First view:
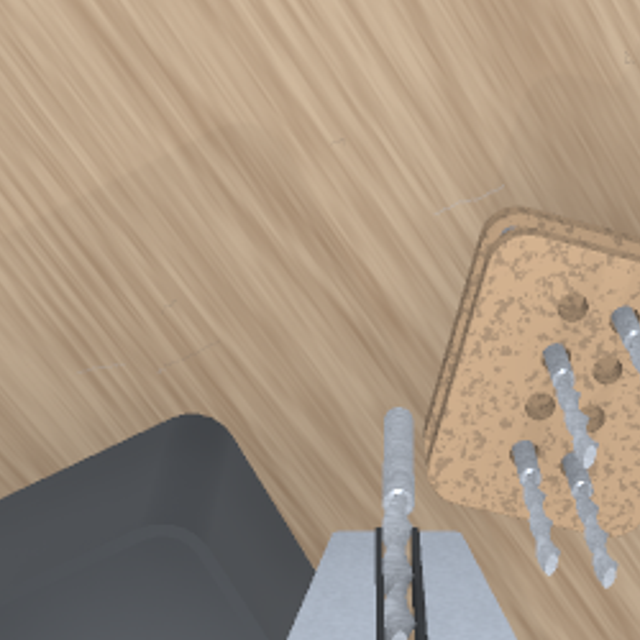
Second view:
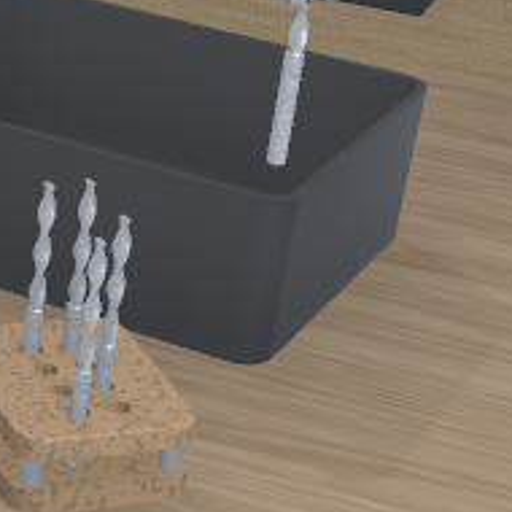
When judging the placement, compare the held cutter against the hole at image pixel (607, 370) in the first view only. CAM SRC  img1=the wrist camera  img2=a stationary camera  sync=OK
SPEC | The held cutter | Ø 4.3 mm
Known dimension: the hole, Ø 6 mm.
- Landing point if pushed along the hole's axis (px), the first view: (391, 293)
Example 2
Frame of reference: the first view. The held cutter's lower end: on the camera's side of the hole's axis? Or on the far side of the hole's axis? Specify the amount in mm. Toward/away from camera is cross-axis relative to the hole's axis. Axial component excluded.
Camera's side, 26.2 mm
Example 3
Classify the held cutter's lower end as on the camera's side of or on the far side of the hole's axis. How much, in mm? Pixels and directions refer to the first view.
Camera's side, 26.2 mm
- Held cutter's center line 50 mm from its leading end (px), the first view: (398, 601)
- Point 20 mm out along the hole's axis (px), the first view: (624, 411)
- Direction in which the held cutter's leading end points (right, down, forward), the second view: [-0.05, 0.87, 0.49]
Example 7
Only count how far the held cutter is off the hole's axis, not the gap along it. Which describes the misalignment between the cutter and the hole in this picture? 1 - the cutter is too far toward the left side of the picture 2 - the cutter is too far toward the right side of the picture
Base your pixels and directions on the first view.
1
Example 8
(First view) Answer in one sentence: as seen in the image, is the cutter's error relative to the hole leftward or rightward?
Its error is leftward.
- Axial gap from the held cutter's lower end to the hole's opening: 58.1 mm
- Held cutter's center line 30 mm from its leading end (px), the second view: (297, 36)
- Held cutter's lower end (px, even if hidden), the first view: (398, 419)
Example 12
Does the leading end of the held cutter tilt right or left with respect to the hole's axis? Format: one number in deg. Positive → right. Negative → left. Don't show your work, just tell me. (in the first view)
2
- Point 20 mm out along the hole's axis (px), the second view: (70, 316)
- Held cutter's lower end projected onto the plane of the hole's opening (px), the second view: (236, 382)
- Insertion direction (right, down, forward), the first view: [-0.06, -0.45, 0.89]
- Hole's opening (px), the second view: (61, 389)
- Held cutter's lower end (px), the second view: (275, 162)
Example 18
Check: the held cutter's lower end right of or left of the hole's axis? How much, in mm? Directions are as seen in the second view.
Right, 41.6 mm
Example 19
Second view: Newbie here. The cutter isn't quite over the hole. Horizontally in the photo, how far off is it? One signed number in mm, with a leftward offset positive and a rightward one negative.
-41.6 mm
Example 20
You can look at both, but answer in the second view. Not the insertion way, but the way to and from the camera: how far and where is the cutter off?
16.7 mm too far from the camera
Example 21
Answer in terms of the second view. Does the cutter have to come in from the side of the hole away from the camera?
Yes
